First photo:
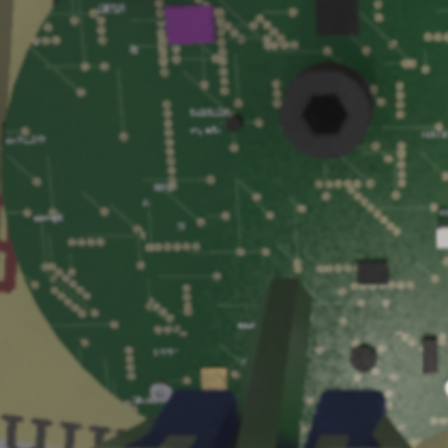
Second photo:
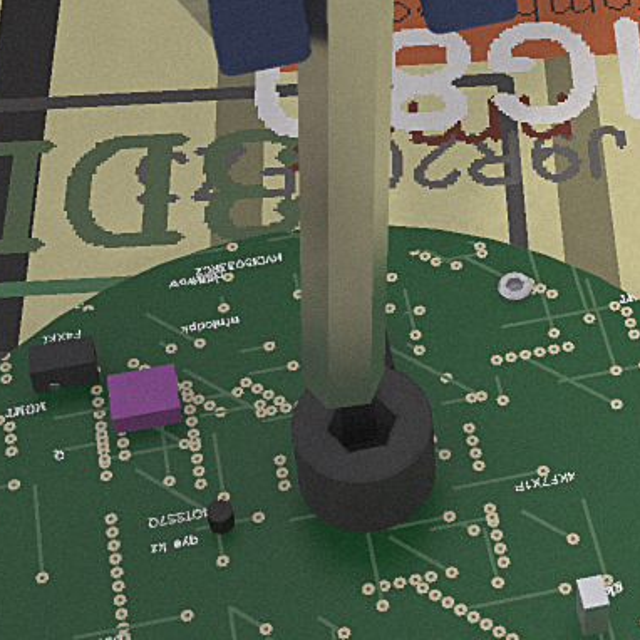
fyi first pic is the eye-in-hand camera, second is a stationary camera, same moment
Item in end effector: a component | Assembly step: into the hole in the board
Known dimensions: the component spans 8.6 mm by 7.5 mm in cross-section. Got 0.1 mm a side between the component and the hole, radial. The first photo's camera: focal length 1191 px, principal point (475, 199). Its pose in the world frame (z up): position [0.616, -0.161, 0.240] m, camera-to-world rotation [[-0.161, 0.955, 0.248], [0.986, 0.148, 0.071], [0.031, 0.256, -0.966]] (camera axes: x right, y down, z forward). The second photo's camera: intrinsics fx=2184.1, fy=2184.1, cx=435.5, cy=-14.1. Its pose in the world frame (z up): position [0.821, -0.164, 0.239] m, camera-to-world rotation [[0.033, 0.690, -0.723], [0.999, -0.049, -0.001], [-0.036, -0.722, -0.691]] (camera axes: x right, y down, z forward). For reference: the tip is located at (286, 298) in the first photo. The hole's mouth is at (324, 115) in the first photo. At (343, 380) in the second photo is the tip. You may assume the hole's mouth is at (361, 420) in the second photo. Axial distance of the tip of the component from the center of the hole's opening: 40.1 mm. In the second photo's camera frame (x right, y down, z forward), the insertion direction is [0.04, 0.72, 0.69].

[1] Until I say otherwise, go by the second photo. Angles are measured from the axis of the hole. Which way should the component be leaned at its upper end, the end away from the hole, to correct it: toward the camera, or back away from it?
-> Toward the camera
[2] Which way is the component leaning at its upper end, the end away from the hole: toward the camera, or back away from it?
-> Back away from it
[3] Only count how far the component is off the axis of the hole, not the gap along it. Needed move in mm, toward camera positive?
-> -23 mm
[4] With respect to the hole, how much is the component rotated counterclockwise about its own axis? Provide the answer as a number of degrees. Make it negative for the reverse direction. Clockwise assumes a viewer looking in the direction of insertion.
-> 0.0
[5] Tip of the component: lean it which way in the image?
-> Right
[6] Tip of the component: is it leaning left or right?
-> Left.
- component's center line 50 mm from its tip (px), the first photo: (266, 422)
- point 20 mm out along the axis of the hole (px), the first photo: (314, 136)
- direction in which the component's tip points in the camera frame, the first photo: [-0.11, -0.23, 0.97]
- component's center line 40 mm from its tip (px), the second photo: (344, 104)
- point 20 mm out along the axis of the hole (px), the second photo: (351, 320)
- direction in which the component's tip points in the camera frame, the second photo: [-0.03, 0.75, 0.66]
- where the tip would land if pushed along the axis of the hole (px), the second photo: (365, 586)
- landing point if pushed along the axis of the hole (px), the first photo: (311, 230)
